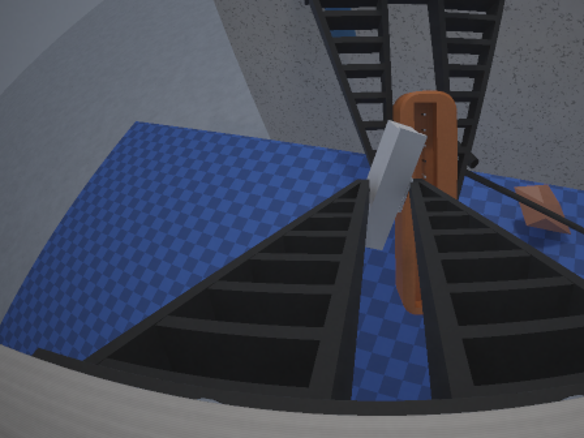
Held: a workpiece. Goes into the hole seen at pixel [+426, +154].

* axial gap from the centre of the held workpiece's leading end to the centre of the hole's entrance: 11.6 mm

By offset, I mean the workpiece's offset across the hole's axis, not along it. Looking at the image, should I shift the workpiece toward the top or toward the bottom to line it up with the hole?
Shift it toward the top of the image.
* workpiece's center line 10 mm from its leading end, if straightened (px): (384, 181)
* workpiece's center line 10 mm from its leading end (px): (387, 187)
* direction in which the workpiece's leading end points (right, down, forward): [-0.23, -0.36, 0.91]
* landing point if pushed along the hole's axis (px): (375, 171)

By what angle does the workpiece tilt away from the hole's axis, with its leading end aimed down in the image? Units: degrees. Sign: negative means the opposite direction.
-11

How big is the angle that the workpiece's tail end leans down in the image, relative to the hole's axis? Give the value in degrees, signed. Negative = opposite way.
11
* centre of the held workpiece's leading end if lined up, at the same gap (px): (434, 157)

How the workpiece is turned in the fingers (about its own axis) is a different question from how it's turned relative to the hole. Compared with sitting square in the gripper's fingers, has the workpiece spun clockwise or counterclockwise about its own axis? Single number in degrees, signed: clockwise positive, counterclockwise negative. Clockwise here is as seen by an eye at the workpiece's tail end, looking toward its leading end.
22

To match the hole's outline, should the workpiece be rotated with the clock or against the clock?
against

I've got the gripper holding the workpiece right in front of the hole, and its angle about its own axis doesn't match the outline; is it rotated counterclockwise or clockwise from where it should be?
It's rotated 20° clockwise from where it should be.
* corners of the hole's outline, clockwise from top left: (413, 102), (436, 102), (437, 203), (415, 205)
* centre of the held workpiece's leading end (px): (380, 176)
